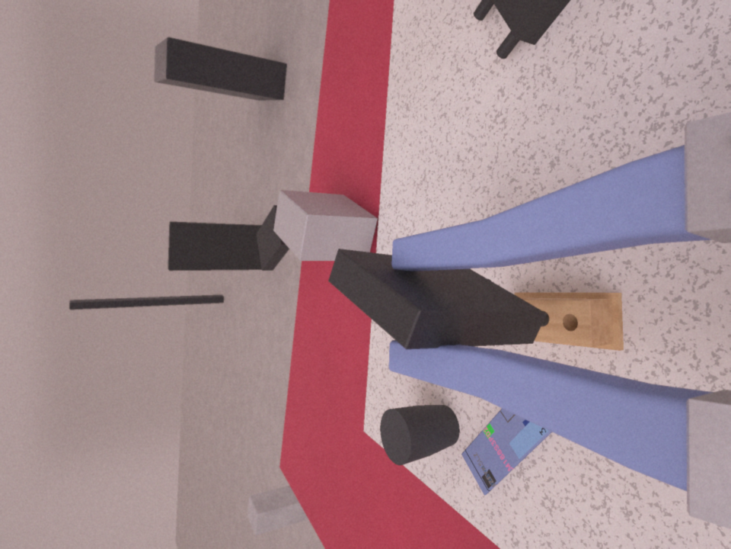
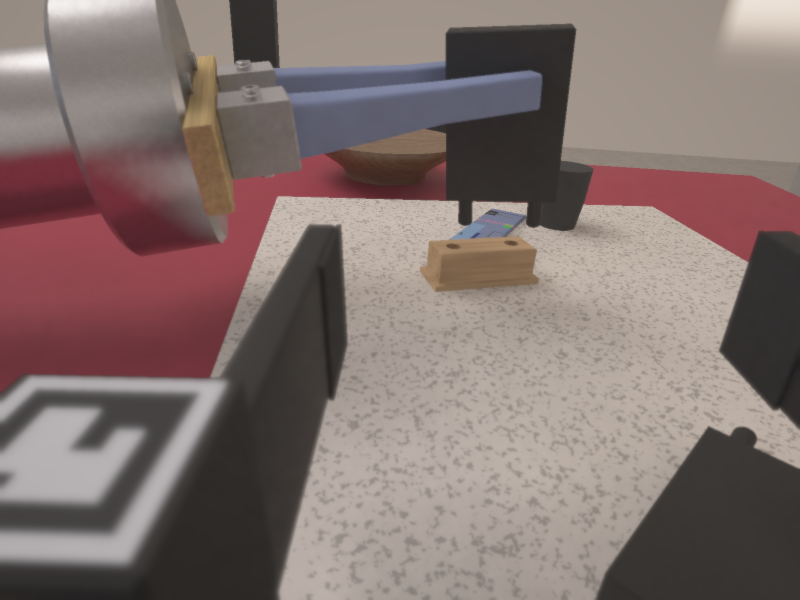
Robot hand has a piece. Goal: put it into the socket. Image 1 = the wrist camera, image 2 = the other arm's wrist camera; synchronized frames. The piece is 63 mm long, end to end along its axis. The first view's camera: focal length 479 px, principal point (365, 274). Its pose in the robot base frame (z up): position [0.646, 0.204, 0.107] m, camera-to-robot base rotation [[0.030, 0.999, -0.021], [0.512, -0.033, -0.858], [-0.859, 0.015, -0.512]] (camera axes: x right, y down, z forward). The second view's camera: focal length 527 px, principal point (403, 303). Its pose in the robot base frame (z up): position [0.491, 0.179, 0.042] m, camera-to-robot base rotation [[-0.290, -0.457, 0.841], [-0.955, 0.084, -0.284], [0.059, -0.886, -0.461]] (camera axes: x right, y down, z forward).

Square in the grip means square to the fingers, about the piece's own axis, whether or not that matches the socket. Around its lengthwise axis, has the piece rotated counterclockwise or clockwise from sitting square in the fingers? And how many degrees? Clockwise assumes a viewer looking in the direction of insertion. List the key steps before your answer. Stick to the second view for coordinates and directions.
Across its leading end, its midline runs from (458, 223) to (540, 225)
Square in the fingers, that would run from (461, 231) to (535, 217)
So it's rolled about 26° clockwise
Answer: clockwise, 26°
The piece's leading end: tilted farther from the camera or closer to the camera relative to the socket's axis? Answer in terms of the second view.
farther
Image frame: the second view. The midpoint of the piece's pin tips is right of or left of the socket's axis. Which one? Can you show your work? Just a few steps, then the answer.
Leading end at (498, 224), socket at (482, 244)
Gap along the axis ≈ 10.4 mm
Pushed straight in, it lands at (494, 251)
Its miss has a component of 12.7 px right
Scale that way ≈ 2.71 px/mm
Offset = 12.7 / 2.71 = 4.7 mm
Answer: right
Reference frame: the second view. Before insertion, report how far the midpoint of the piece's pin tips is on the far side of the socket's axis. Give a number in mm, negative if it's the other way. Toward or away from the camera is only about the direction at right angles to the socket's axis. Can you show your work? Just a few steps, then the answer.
The second view: leading end at (498, 224), socket at (482, 244)
The first view: leading end at (514, 301), socket at (539, 320)
Let g be the gap along the axis, d the offset away from the second view's camera, and s the offset to the right in the second view
s ≈ 4.7 mm
In the second view it looks 7.8 mm out along the axis: 0.94 g + 0.35 d = 7.8
In the first view it looks -7.2 mm across the axis (down is positive): 0.82 d - 0.58 s = -7.2
Solving: g = 10.3 mm, d = -5.5 mm
Answer: -5.5
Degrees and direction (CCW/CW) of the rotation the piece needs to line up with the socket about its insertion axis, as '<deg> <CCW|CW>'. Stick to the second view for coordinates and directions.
26 CCW
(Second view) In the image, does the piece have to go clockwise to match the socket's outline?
No.
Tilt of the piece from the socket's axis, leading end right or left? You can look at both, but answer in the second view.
right
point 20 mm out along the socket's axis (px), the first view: (497, 324)
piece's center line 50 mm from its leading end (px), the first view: (405, 295)
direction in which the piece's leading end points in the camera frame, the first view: [0.78, 0.06, 0.62]
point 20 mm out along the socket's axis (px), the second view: (489, 192)
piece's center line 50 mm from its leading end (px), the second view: (507, 75)
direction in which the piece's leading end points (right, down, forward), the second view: [0.05, 0.83, 0.56]
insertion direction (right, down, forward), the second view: [-0.06, 0.89, 0.46]
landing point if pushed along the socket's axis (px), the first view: (535, 300)
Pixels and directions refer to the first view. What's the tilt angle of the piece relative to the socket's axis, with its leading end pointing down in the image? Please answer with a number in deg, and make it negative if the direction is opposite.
3
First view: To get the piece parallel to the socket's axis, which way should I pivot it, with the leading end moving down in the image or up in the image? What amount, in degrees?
up, 3°
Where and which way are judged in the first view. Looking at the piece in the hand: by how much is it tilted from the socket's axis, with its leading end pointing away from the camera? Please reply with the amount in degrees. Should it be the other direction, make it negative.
8
